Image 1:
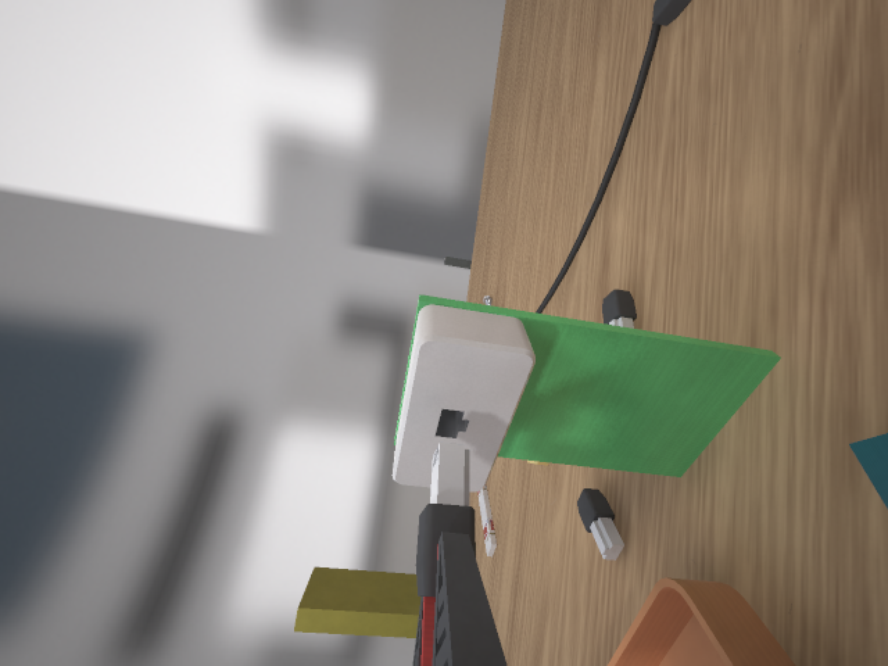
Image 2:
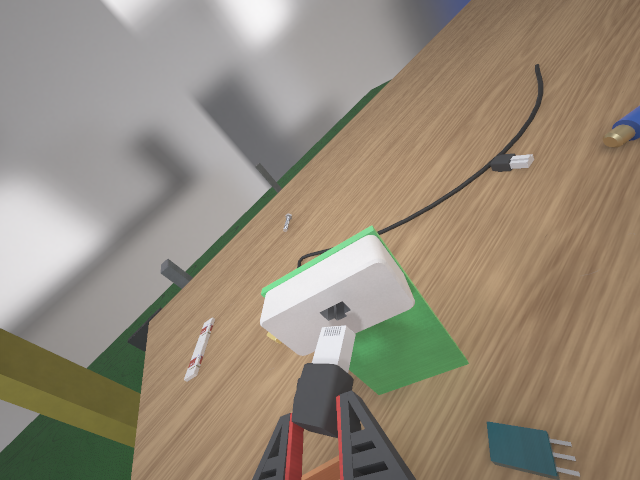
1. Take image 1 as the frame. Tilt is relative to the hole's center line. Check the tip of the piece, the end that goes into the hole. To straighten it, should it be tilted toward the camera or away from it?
Away from it

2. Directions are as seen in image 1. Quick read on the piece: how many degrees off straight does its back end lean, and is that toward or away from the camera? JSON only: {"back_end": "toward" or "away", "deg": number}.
{"back_end": "away", "deg": 21}

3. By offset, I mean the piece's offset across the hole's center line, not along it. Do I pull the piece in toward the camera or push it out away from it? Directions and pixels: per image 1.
Push it out away from the camera, 2 mm.

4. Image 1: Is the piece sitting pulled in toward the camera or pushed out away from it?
Pulled in toward the camera, 2 mm.

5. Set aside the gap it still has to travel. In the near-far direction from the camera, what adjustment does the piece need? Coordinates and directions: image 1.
Move it farther from the camera.

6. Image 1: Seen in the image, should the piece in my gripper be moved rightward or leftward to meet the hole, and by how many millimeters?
Rightward, 1 mm

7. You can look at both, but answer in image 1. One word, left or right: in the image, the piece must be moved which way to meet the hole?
right

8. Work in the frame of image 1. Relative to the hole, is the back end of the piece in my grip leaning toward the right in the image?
No
